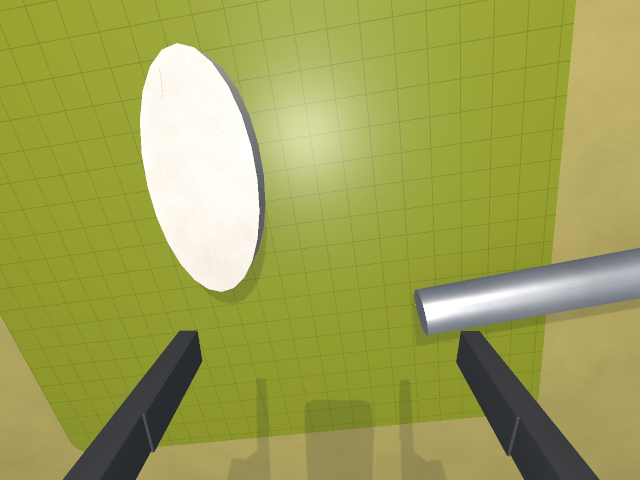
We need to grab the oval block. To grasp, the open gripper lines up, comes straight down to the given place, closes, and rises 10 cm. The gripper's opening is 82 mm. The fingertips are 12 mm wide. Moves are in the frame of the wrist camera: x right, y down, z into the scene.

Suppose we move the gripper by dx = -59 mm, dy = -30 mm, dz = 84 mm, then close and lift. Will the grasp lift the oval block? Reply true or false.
true

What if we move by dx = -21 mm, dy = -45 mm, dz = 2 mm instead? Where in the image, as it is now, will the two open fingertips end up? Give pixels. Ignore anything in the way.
[137, 205] and [390, 203]

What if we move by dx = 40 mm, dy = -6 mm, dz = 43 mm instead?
[323, 302] and [506, 302]

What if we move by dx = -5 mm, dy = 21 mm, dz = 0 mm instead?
[185, 410] and [442, 411]

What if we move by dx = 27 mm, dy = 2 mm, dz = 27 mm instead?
[291, 329] and [495, 329]

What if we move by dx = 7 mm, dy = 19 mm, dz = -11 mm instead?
[210, 426] and [500, 428]

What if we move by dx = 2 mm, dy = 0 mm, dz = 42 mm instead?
[238, 315] and [421, 315]
